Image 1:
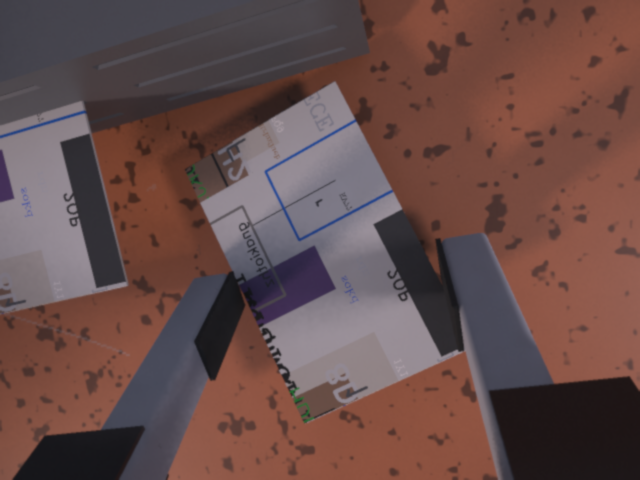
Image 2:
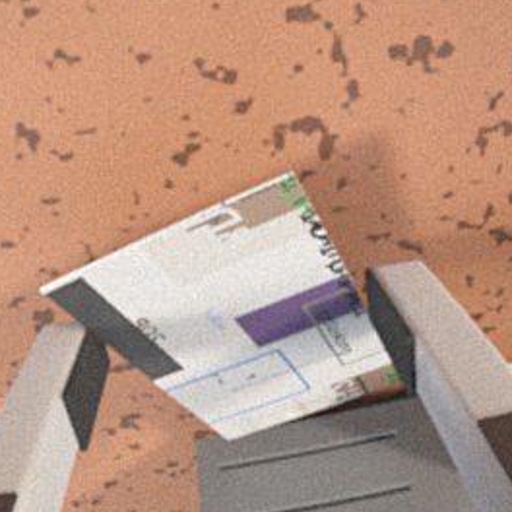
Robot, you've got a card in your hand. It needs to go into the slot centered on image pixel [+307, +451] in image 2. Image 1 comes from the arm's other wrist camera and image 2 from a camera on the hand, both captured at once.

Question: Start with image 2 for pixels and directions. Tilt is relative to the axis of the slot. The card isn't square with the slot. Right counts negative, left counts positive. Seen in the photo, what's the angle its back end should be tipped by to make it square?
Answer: -15°
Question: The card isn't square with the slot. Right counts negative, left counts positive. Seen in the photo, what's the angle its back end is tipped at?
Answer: 15°
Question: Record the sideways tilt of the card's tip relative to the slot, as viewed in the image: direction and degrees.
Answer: Right, 15°
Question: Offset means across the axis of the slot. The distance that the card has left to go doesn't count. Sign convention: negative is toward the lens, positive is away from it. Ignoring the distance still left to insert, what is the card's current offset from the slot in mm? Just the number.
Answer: 5
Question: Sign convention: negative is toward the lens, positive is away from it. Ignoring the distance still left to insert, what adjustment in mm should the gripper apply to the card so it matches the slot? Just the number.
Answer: -5
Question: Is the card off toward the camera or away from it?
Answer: away
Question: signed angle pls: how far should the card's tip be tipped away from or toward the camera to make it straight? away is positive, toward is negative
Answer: -7°
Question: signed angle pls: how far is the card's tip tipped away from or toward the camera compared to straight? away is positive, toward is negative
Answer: +7°
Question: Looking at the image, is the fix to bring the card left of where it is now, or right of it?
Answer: The fix is to bring it left.
